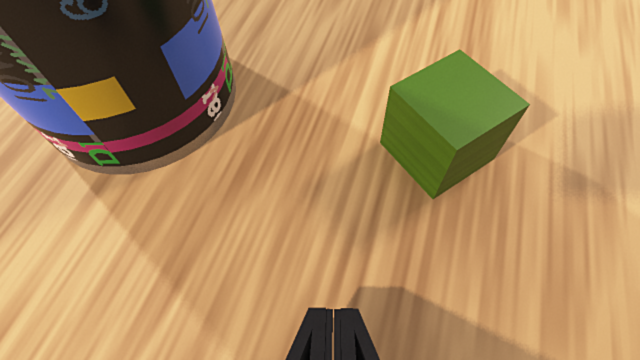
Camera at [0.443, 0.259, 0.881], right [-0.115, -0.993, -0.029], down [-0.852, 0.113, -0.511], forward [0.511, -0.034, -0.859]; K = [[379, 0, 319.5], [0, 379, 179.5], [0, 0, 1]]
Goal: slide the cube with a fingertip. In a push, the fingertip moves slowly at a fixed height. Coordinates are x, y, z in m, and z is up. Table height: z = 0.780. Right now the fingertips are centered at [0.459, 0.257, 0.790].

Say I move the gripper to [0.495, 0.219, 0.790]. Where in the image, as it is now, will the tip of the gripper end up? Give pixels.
[449, 170]

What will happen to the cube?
It slides, and turns counterclockwise by about 10° (seen from above).

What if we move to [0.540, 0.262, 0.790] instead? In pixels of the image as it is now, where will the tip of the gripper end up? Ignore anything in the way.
[285, 72]

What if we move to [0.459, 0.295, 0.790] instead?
[166, 343]
